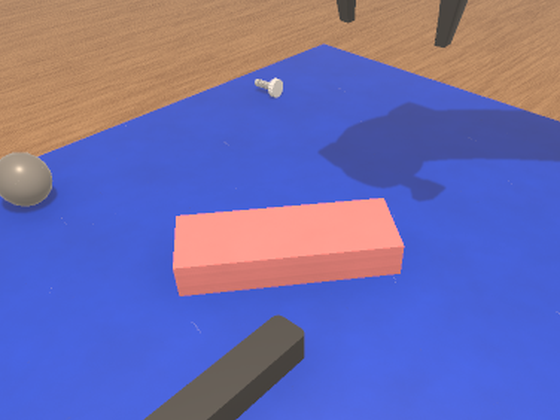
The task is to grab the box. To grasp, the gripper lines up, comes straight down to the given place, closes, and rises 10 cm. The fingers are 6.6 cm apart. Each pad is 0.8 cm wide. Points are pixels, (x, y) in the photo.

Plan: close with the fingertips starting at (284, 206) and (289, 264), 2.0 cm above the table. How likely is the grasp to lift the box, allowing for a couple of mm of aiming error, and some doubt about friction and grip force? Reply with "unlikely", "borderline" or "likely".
borderline
